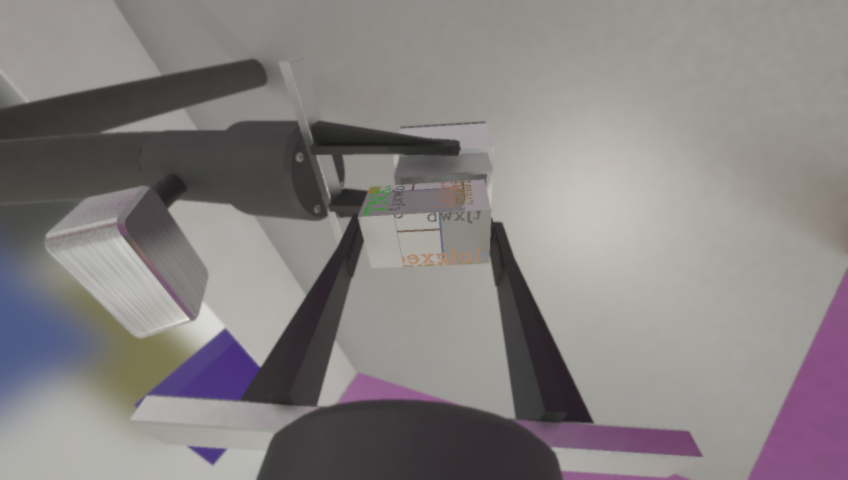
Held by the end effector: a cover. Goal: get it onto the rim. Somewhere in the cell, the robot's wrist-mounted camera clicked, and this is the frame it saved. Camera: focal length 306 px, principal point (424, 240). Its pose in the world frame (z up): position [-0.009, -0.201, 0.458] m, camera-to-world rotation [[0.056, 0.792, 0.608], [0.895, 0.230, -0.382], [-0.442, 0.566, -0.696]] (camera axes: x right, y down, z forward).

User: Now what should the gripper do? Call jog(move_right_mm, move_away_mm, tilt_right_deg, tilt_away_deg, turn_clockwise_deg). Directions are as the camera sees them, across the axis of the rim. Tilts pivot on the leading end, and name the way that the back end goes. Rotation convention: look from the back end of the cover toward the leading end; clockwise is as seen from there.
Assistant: jog(7.3, -0.3, 0, 0, 1)
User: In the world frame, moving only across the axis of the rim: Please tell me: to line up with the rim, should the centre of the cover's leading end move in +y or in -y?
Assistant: +y
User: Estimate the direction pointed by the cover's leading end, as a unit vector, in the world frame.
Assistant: [0.00, -0.39, -0.92]
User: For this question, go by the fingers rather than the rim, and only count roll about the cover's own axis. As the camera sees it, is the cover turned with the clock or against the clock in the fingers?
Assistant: against
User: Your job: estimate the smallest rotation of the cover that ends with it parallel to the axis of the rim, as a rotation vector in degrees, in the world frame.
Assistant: [0, 0, 0]
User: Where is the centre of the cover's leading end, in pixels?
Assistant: (428, 208)
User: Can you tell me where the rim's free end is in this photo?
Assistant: (443, 194)
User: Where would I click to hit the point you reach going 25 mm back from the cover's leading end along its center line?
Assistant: (426, 240)
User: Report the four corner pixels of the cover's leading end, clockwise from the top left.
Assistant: (370, 186), (484, 179), (483, 229), (380, 234)
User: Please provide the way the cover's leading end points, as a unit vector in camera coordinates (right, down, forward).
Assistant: [0.05, -0.61, 0.79]
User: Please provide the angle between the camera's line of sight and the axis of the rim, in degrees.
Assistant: 29°
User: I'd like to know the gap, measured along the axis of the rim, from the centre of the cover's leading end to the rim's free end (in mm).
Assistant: 14 mm
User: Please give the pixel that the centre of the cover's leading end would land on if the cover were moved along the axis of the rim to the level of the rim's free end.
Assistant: (429, 194)
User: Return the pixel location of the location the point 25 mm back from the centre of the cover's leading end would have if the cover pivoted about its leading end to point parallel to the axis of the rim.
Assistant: (426, 240)
